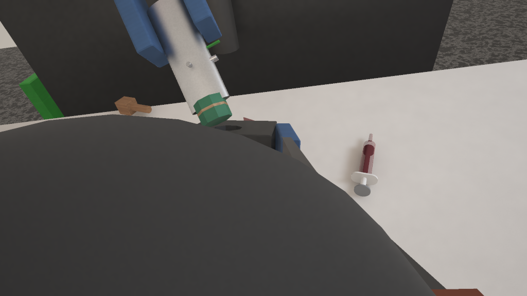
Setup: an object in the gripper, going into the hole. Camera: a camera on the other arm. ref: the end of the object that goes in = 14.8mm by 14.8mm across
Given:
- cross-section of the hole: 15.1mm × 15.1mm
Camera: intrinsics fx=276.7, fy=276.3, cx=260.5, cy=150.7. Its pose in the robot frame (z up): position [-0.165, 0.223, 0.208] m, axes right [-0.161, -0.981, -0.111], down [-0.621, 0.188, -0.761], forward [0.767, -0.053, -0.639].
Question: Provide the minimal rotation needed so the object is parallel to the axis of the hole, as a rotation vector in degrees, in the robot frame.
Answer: [20, -19, -12]
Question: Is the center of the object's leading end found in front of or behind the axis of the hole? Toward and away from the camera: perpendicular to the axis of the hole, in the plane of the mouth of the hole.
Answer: In front
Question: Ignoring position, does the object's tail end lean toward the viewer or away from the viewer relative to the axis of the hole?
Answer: Away
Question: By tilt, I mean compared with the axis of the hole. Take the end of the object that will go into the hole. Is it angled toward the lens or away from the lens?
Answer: Toward the lens
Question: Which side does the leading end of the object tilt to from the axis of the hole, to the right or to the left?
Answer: Right
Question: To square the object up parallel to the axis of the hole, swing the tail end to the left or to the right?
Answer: Right
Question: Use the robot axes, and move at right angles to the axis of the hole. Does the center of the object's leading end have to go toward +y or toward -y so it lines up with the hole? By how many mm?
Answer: 4 mm -y
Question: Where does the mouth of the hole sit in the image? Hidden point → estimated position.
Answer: (227, 127)
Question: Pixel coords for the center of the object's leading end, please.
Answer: (218, 121)
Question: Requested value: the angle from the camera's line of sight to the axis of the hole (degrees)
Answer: 79.4
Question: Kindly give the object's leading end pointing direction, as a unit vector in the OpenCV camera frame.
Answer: [0.42, 0.91, -0.05]
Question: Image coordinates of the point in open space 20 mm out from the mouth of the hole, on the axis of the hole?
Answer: (226, 91)
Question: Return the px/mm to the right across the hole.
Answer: 1.8
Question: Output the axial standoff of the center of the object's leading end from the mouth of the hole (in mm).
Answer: 6
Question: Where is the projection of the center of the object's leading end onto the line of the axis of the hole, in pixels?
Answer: (227, 116)
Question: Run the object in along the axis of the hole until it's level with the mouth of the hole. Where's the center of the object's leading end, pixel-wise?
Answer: (218, 133)
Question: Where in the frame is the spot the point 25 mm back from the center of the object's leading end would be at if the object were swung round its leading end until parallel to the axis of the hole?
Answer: (215, 68)
